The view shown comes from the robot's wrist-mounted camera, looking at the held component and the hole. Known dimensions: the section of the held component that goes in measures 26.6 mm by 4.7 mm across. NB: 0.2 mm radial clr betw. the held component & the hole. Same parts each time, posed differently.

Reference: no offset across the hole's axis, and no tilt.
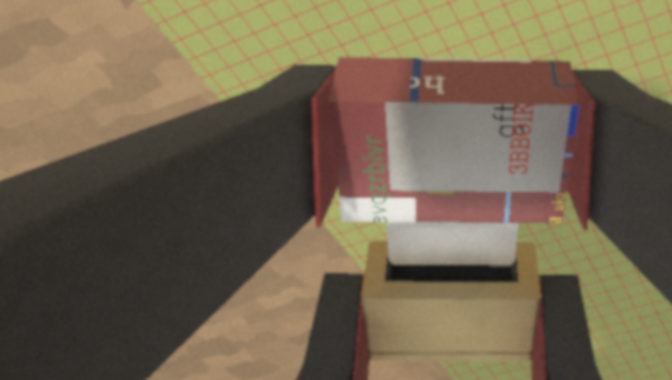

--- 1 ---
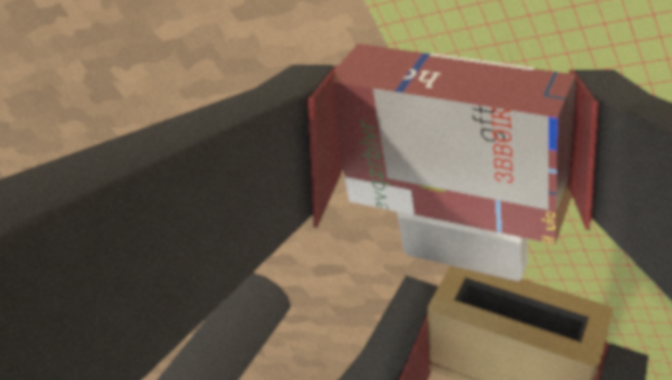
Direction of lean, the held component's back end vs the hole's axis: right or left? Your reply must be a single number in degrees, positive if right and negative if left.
-5

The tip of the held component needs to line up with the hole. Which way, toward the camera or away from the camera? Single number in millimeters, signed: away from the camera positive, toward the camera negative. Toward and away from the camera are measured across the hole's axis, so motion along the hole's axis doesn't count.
-3.5

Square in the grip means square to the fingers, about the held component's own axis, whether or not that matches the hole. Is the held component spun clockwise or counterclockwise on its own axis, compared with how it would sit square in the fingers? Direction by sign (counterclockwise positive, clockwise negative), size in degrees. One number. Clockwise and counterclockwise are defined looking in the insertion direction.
-20

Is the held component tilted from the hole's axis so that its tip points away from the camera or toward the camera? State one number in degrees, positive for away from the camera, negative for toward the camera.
-2
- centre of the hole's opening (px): (521, 308)
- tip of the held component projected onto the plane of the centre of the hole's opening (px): (464, 291)
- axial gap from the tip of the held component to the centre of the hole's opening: 10.3 mm

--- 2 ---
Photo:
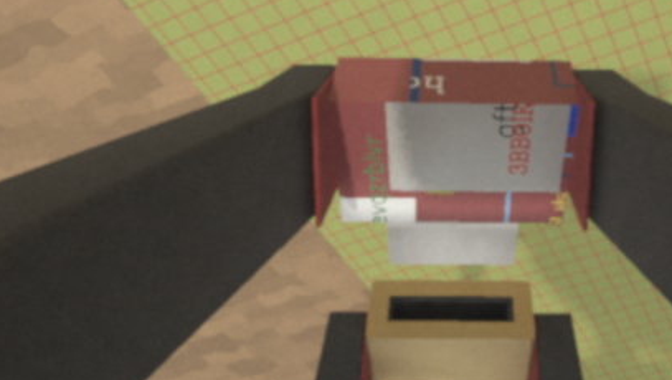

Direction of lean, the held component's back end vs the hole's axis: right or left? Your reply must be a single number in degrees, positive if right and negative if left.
0

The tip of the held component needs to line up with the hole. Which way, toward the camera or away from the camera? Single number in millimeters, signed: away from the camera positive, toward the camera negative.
0.1

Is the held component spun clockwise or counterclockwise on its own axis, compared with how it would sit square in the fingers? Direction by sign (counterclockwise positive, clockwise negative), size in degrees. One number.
0

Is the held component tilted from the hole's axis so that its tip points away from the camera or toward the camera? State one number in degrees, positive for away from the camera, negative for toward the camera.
0
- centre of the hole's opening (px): (451, 308)
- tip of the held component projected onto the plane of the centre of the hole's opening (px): (451, 309)
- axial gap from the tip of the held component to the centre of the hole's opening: 18.7 mm

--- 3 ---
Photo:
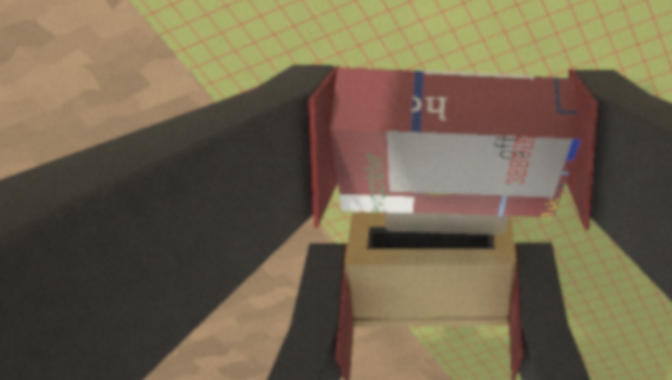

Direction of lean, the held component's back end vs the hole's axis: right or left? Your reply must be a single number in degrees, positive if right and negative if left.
2

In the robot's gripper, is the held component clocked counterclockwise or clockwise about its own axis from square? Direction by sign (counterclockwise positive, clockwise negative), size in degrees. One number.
0

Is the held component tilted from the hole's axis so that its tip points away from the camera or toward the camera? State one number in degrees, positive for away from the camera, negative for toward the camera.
16
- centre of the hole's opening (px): (431, 237)
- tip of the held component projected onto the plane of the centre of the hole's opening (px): (445, 237)
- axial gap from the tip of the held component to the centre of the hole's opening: 4.7 mm

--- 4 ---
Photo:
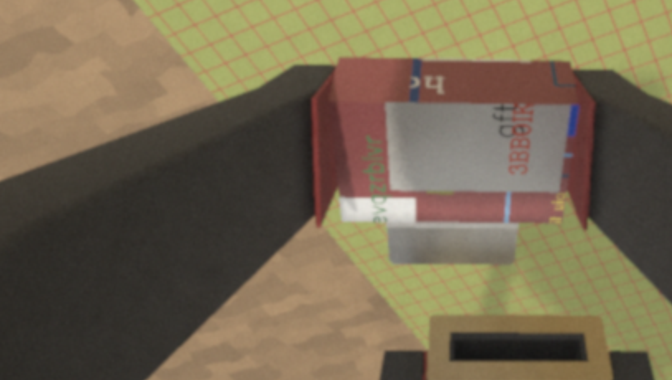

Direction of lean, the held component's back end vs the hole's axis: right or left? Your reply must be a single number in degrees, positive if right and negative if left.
0

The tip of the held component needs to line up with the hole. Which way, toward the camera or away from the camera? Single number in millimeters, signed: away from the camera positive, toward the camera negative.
-13.3

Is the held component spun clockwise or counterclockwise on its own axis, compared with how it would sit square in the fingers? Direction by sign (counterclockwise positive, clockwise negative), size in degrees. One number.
0

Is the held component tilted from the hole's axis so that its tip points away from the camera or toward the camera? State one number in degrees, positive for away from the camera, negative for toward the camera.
0
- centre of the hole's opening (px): (518, 347)
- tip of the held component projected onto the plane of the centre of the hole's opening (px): (451, 290)
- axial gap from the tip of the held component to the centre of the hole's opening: 11.8 mm

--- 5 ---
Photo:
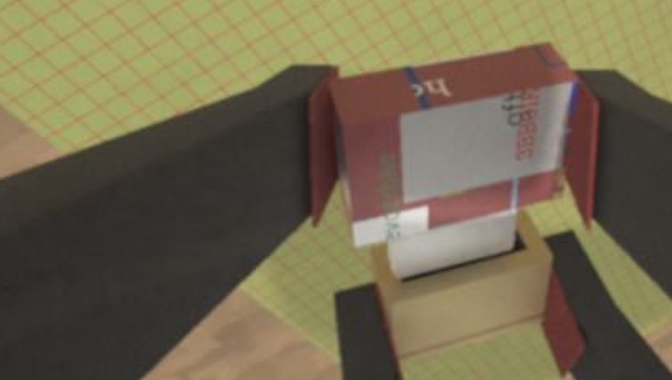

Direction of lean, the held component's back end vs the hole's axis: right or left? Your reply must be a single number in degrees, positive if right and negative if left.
0

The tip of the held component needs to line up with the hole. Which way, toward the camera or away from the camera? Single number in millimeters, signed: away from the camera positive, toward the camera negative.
2.7

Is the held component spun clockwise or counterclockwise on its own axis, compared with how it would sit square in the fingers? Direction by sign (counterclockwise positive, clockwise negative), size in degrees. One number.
19

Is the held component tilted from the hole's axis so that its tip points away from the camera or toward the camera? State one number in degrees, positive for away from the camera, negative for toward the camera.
0
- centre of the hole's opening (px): (461, 253)
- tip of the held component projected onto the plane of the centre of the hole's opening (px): (451, 263)
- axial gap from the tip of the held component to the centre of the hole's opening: 2.4 mm

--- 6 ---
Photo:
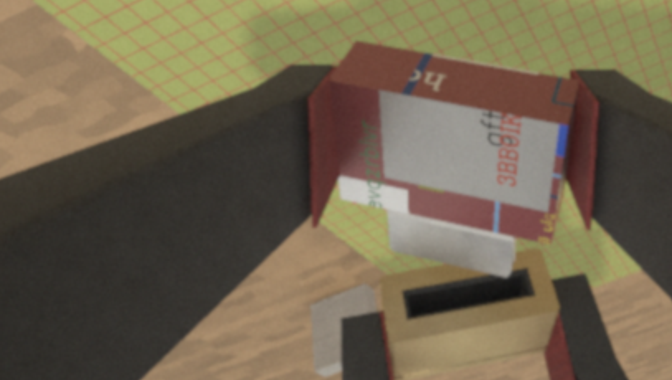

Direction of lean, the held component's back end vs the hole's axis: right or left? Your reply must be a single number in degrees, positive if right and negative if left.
-2

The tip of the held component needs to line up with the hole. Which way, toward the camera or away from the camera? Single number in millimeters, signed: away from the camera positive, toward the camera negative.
-3.6

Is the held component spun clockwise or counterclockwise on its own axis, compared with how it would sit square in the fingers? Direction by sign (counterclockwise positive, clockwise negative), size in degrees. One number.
-16

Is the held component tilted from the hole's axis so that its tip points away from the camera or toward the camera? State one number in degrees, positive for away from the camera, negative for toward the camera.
-11
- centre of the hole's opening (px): (469, 293)
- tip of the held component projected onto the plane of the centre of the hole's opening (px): (450, 276)
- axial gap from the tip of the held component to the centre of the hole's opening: 9.3 mm

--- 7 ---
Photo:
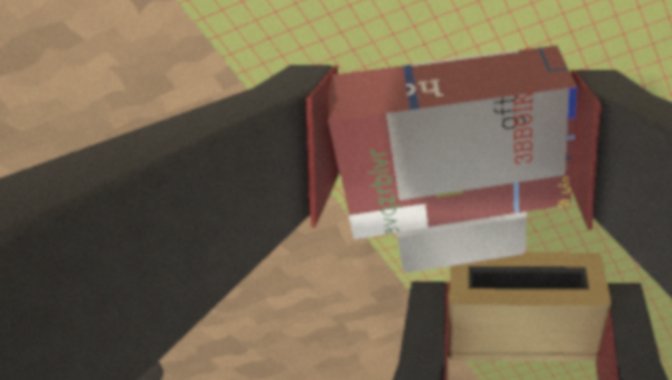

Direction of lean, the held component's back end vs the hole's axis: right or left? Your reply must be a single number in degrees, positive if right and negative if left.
-4

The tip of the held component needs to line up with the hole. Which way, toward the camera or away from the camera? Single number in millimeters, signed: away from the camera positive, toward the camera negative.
10.3

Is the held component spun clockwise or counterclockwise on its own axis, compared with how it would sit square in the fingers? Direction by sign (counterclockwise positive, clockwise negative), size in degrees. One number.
9

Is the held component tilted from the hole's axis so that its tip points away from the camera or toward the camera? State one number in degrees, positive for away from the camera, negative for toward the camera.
1
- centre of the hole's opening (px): (528, 277)
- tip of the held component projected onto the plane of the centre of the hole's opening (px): (462, 307)
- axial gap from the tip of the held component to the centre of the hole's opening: 18.5 mm
